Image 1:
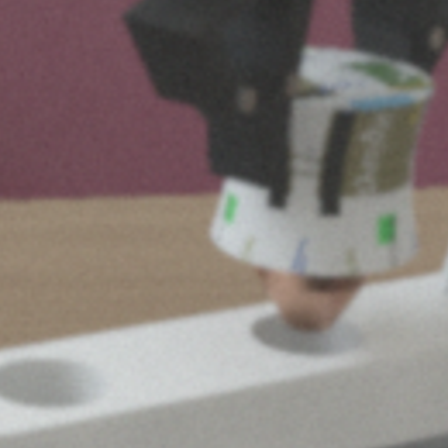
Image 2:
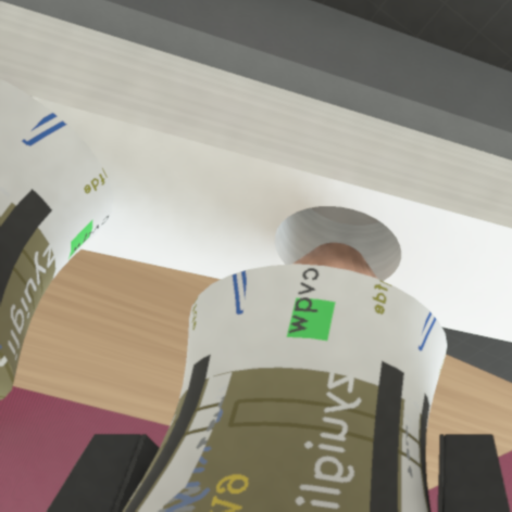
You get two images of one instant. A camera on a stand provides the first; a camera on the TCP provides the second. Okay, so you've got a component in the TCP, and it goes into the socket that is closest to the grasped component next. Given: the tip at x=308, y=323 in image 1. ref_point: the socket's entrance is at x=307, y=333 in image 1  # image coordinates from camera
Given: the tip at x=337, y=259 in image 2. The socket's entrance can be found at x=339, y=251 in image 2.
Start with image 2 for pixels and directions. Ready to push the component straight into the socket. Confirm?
Yes. It's lined up and straight, so guide it straight in.
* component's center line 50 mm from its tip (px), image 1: x=325, y=104
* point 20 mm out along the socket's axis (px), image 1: x=314, y=248
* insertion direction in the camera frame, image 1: [-0.08, 0.92, 0.39]
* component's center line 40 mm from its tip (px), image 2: x=301, y=454
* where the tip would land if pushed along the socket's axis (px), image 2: x=339, y=250
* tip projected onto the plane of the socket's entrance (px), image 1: x=307, y=333
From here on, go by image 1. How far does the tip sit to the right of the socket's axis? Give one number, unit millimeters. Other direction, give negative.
0
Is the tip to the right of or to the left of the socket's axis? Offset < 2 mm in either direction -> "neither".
neither
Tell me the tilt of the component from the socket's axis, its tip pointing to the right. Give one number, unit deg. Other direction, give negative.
0
